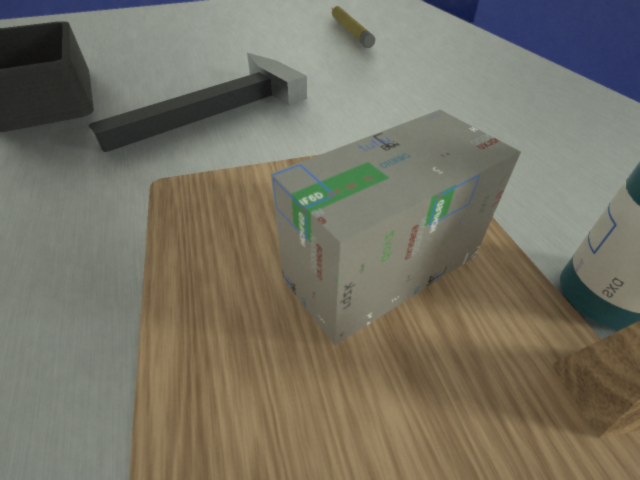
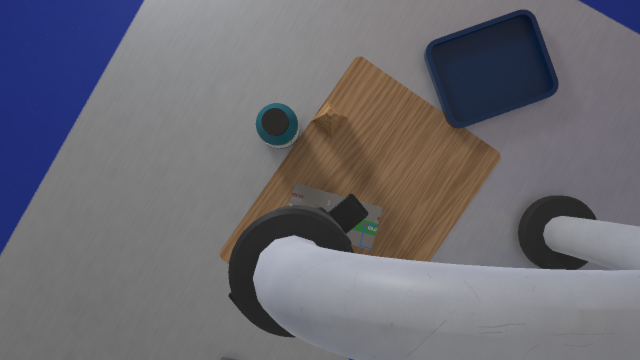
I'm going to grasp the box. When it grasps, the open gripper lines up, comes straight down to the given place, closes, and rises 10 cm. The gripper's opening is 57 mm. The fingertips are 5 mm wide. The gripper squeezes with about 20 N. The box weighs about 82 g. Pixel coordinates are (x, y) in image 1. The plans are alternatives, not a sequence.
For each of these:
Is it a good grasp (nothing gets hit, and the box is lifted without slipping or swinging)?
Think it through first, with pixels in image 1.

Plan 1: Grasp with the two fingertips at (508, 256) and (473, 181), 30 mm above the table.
Way in: clear.
The fingers overlap it by 38 mm from their tips.
They meet a corner or a slope.
That's too steep for friction to hold.
Answer: No

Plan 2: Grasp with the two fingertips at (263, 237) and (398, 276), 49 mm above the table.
Way in: clear.
The fingers overlap it by 20 mm from their tips.
They meet a corner or a slope.
That's too steep for friction to hold.
Answer: No

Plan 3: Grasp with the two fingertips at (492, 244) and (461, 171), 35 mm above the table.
Way in: clear.
The fingers overlap it by 34 mm from their tips.
They meet a corner or a slope.
That's too steep for friction to hold.
Answer: No
